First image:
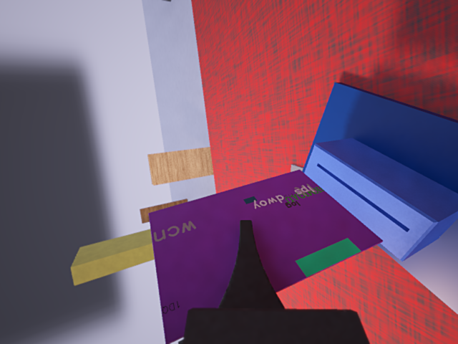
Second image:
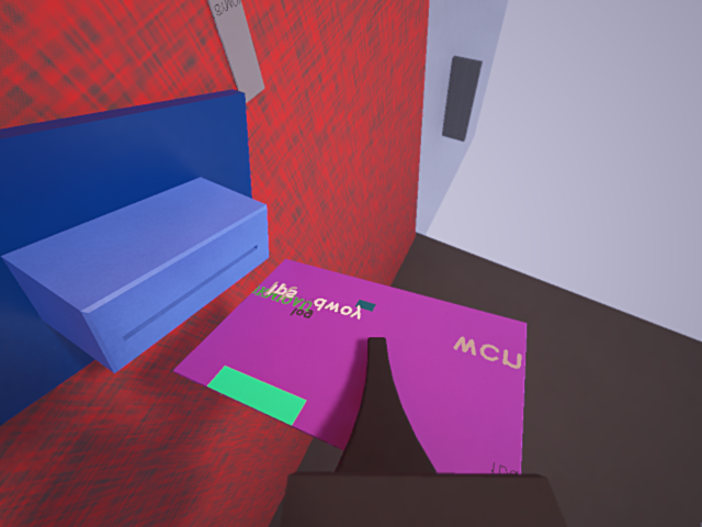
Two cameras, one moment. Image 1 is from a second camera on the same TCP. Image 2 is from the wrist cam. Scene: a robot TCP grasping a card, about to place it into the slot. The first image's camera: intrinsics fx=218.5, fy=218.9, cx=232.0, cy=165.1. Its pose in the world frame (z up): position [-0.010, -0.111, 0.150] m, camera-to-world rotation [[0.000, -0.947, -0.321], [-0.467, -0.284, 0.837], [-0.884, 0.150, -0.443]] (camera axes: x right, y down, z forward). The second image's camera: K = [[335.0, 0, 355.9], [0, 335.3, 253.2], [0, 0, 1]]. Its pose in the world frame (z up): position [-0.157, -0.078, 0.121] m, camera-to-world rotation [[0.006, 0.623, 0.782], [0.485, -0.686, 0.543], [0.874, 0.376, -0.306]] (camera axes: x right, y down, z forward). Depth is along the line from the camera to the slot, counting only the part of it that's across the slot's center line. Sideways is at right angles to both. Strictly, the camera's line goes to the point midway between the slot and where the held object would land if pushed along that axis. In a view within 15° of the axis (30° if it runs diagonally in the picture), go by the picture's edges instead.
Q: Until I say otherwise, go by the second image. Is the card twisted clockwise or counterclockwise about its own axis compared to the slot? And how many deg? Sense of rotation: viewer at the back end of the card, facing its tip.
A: 2° counterclockwise
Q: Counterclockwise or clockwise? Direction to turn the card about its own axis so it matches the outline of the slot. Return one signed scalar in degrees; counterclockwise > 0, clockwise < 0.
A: -2
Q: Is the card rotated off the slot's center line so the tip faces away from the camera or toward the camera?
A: Away
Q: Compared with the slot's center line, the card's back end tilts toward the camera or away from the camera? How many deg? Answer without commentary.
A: 5° toward
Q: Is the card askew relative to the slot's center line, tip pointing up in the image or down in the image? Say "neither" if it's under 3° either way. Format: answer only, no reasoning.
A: Down
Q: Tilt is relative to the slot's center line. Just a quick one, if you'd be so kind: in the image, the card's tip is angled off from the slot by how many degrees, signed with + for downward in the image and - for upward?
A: +8°
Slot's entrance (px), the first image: [355, 191]
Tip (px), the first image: [333, 198]
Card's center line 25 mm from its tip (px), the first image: [291, 213]
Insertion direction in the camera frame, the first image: [0.88, -0.15, 0.44]
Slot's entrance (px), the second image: [202, 284]
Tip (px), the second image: [239, 305]
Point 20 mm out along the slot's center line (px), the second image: [247, 309]
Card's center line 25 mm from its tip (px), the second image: [305, 327]
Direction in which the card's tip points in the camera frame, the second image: [-0.91, -0.22, 0.34]
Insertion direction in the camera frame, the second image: [-0.87, -0.38, 0.31]
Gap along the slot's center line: 17 mm
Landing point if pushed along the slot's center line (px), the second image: [202, 284]
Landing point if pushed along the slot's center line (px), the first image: [355, 191]
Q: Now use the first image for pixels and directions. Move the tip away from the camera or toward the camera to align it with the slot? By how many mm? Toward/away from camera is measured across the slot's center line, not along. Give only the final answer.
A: 0 mm
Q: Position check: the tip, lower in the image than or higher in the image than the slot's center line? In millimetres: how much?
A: 0 mm
